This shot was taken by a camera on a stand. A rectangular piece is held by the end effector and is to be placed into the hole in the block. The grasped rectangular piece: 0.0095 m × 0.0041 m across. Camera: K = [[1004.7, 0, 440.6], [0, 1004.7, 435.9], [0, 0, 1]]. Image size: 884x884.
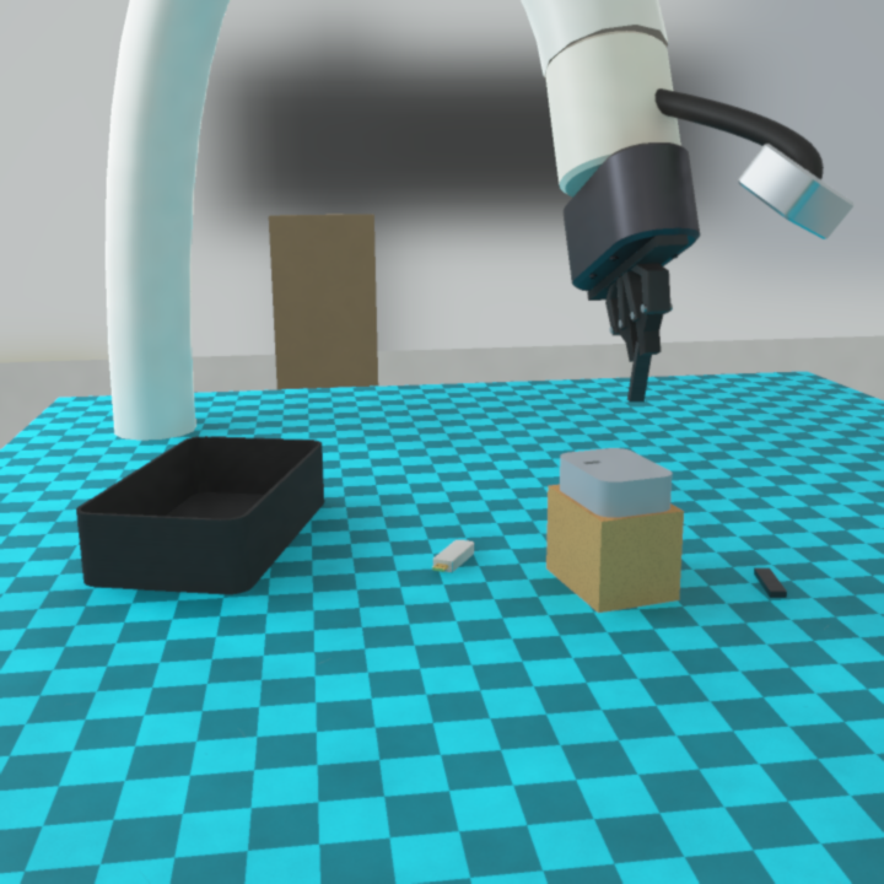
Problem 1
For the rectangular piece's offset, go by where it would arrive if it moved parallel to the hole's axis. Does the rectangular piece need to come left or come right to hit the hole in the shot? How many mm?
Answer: Left, 24 mm
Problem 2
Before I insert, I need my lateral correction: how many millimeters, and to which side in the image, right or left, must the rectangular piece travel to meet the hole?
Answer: 24 mm, left
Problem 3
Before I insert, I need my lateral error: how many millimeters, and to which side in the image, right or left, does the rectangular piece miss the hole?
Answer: 24 mm, right
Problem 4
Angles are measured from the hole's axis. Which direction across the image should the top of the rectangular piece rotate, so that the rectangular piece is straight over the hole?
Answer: Left
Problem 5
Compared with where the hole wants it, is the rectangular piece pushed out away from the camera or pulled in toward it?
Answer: Pushed out
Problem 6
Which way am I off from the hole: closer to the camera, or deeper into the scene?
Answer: Deeper into the scene.
